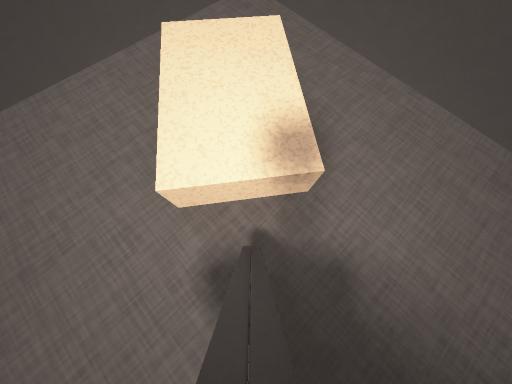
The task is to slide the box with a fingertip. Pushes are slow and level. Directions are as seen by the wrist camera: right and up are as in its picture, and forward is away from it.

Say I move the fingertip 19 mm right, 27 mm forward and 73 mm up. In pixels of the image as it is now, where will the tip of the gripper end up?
[274, 157]

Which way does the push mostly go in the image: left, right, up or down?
up

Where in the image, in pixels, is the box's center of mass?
[232, 104]

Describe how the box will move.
It slides, and turns counterclockwise by about 10° (seen from above).

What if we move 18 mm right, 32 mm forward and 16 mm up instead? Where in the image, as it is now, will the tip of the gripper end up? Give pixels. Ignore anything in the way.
[271, 221]
